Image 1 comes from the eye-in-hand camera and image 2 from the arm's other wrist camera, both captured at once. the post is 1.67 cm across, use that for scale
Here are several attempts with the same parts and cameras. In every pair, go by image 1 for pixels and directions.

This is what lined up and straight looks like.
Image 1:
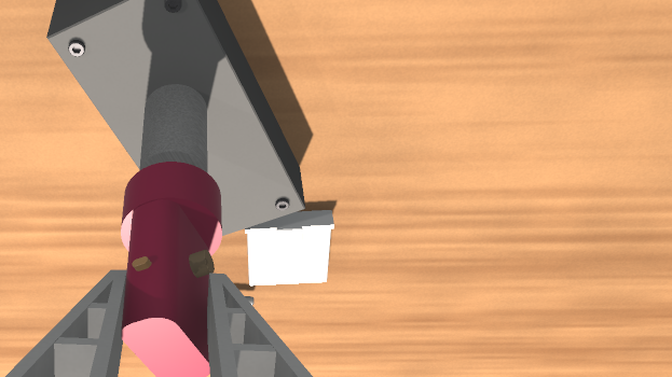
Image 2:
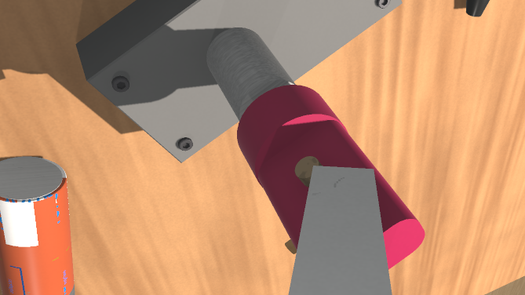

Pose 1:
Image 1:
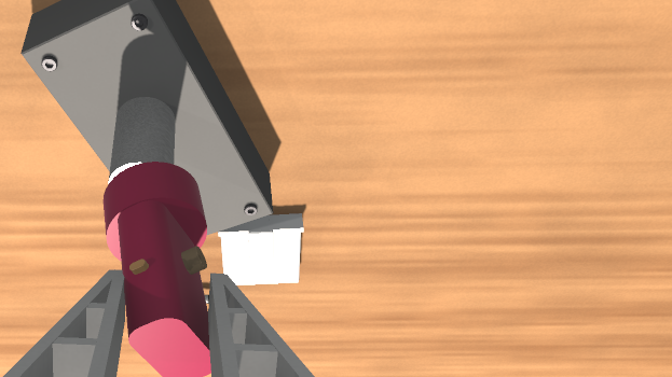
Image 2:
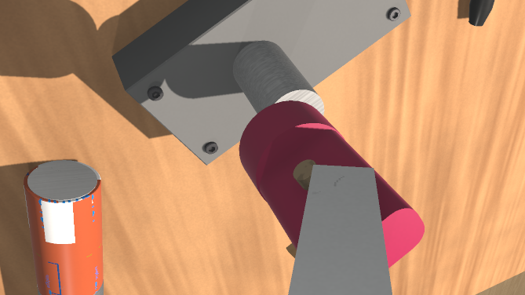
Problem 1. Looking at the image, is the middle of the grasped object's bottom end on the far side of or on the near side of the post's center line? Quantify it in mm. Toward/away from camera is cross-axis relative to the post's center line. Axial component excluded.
8.8 mm to the near side
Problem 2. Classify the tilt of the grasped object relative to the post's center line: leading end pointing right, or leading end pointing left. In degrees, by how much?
8 degrees left
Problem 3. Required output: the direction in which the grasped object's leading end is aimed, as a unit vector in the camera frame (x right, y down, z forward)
[-0.12, -0.74, 0.66]

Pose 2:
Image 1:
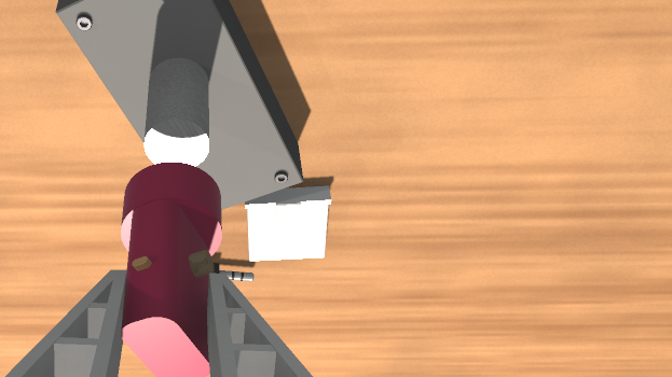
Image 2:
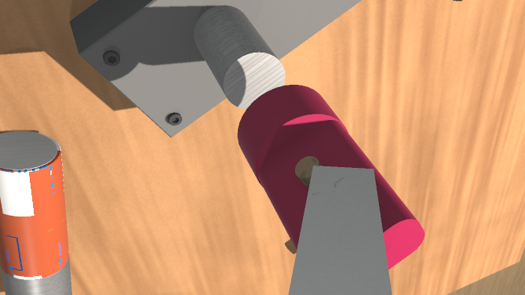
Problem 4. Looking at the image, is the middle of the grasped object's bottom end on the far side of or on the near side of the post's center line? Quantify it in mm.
0.2 mm to the far side
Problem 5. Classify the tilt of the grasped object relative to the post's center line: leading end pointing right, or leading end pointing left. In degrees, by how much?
0 degrees
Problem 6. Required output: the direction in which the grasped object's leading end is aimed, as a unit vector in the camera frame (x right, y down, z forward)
[0.02, -0.74, 0.67]
